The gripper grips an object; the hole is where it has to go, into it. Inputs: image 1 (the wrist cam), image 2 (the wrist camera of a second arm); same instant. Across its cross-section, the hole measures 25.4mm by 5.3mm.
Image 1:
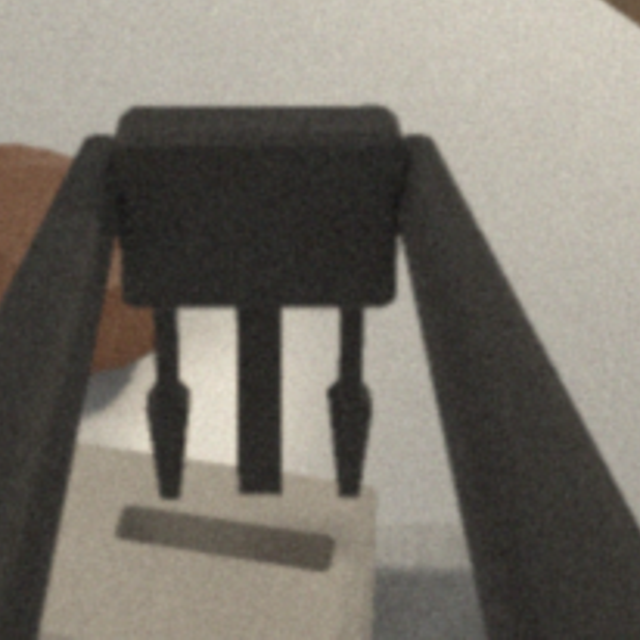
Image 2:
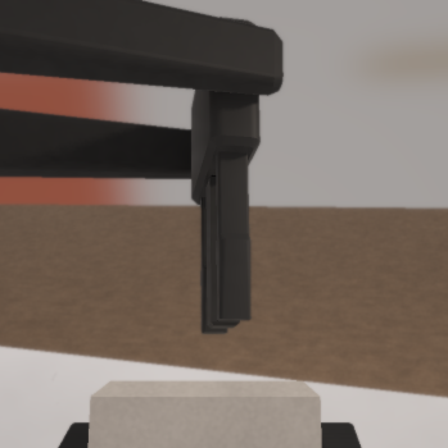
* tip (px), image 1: [259, 483]
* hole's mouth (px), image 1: [223, 537]
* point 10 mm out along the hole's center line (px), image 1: [222, 465]
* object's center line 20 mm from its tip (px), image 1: [258, 332]
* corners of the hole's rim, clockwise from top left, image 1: [124, 503], [336, 536], [330, 573], [110, 538]
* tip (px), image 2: [223, 327]
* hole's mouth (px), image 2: [226, 381]
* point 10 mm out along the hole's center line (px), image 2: [226, 322]
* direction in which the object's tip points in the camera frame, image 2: [0.02, 0.99, -0.16]
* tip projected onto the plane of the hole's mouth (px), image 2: [223, 381]
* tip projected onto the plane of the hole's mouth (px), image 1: [259, 545]
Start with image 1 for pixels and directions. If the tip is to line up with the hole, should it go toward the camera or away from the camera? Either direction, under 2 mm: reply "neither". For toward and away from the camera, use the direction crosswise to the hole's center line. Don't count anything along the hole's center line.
neither
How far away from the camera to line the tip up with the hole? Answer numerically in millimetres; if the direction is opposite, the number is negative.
1.3
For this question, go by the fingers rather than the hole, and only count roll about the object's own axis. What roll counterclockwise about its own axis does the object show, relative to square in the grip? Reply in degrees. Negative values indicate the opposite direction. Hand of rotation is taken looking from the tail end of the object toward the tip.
0
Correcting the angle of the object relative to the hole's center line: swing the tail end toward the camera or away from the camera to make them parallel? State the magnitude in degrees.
1 deg away
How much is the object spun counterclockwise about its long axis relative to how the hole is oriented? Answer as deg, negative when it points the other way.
11
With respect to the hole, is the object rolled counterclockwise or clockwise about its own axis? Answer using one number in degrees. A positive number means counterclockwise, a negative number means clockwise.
11
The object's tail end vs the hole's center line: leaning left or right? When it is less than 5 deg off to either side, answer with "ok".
ok
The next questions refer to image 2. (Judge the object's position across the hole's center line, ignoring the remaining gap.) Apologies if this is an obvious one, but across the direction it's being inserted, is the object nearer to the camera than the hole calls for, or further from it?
nearer
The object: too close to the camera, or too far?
Too close
